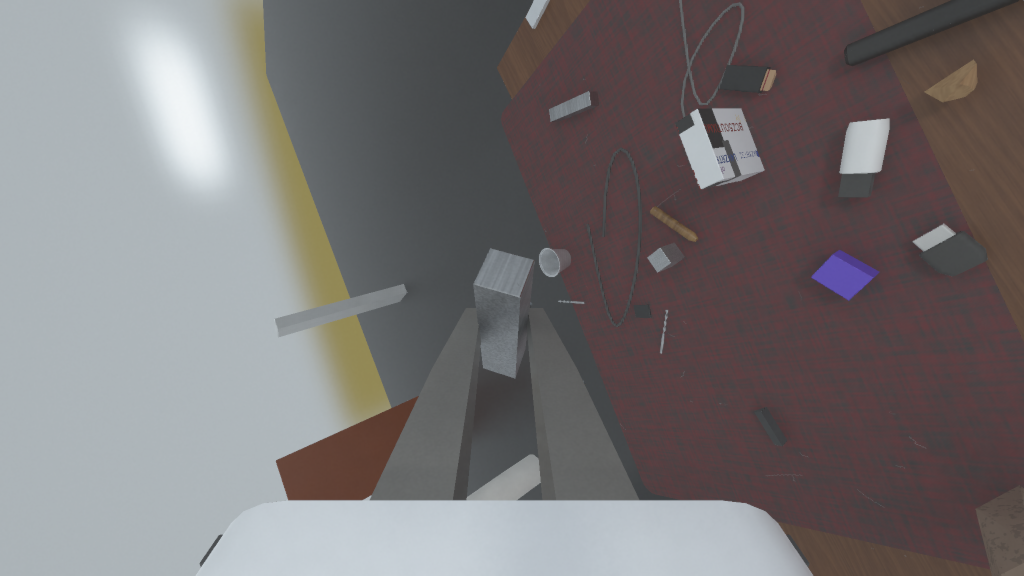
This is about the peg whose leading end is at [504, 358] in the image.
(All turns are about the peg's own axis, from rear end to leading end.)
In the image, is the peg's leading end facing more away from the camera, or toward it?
away

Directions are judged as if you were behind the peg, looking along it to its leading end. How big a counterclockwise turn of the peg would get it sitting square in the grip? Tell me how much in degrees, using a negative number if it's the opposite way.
+19

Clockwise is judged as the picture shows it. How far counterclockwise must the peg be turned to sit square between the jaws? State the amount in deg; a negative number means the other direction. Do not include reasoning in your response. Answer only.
+19

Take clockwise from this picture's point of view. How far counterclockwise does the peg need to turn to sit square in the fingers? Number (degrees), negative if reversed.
+19

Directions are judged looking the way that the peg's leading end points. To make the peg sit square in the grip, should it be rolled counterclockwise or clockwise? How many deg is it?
counterclockwise, 19°
